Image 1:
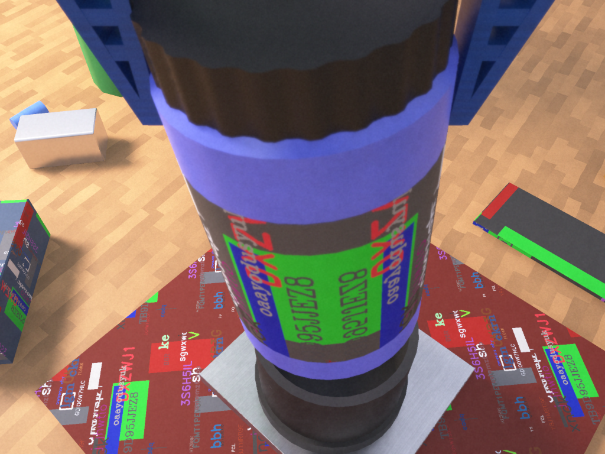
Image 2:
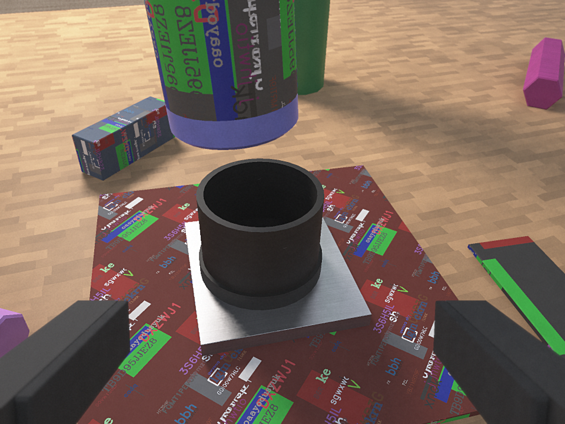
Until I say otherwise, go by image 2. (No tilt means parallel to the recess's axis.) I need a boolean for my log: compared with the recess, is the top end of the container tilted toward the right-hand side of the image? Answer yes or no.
no
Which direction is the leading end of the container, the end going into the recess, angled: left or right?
right
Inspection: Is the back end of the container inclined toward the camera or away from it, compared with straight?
The back end is inclined 3.1° away from the camera.
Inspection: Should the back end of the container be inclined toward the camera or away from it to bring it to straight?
The back end should be inclined 3.1° toward the camera.
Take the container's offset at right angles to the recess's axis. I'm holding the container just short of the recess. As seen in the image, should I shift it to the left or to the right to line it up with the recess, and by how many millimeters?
To the right, 11.0 mm
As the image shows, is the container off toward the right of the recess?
No
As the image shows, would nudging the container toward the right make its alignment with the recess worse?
No
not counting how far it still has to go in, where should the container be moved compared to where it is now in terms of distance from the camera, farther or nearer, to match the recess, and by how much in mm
farther, 6.9 mm
